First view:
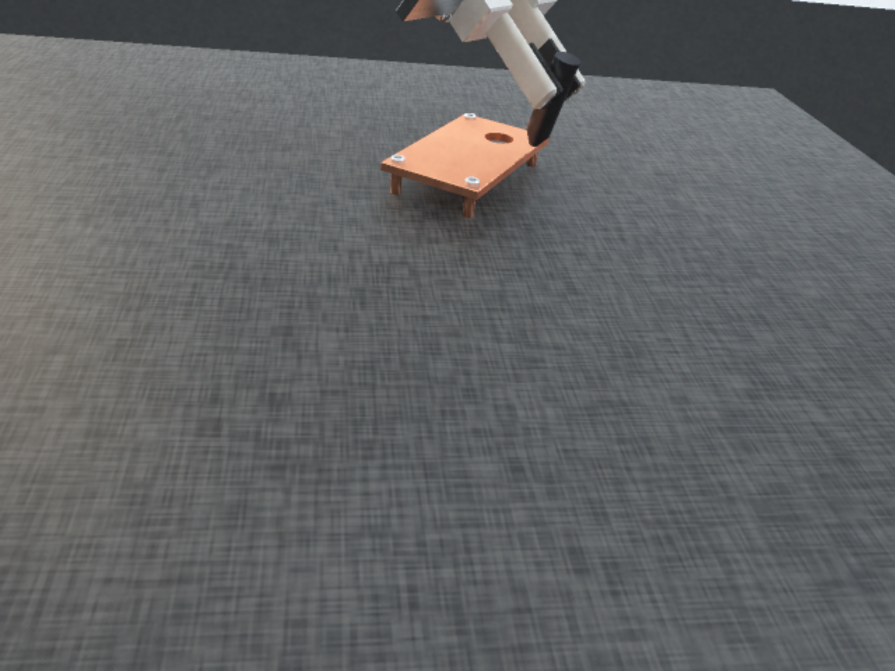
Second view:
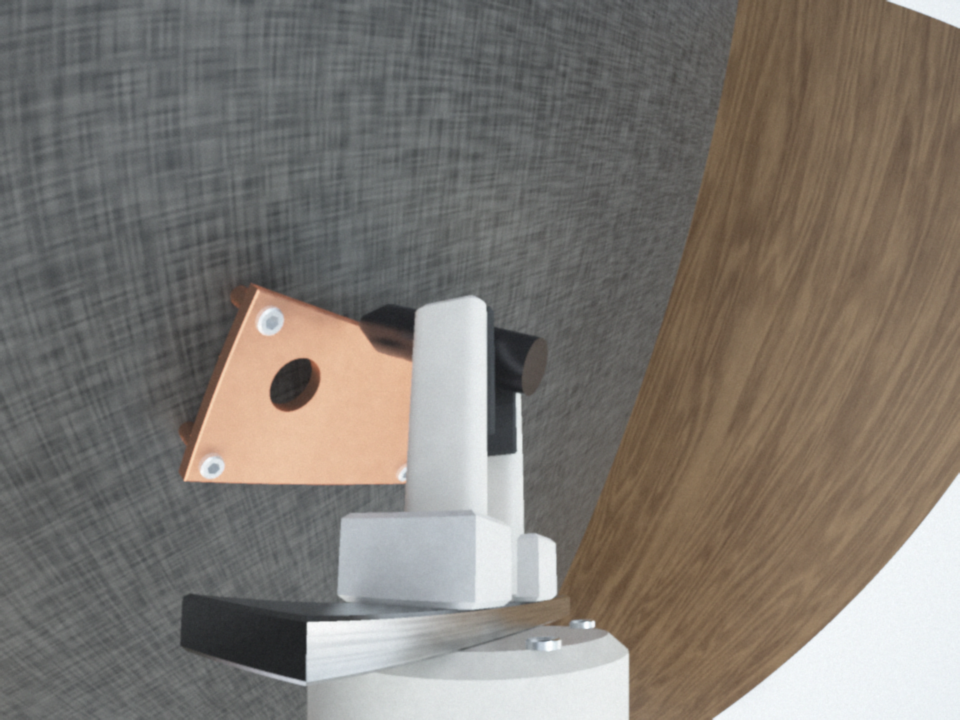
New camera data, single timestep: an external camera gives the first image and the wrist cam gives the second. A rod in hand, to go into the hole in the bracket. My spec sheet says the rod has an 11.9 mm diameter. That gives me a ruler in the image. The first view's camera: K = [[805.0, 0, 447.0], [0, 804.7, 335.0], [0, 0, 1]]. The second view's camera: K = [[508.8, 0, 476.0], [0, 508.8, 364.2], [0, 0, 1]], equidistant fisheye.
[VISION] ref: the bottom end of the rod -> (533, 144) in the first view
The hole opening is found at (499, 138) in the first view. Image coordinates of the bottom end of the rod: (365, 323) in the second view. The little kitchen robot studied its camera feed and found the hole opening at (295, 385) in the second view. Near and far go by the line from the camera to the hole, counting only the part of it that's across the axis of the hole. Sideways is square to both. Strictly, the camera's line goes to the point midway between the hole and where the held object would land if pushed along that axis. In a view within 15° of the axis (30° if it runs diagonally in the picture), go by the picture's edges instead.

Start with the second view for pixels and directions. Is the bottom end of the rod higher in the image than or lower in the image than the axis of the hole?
Higher
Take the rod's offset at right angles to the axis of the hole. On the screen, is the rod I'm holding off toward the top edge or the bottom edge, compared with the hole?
top
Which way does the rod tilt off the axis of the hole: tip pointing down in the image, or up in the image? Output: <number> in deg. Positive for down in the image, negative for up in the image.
+14
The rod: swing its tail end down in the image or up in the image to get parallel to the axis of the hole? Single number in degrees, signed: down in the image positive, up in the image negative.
+14
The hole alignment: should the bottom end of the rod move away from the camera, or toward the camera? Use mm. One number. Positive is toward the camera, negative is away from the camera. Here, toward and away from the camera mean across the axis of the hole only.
+1.9
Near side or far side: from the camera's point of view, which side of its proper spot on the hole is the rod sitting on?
Far side
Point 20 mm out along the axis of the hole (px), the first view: (504, 98)
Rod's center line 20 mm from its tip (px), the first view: (547, 108)
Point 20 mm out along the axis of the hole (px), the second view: (343, 427)
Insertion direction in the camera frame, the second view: [-0.74, -0.44, 0.52]
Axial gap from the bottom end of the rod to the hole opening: 4.5 mm
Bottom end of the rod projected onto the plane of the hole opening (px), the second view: (354, 316)
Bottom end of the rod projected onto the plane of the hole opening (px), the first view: (531, 153)
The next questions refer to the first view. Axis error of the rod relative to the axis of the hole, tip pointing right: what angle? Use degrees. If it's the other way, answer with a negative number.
-11
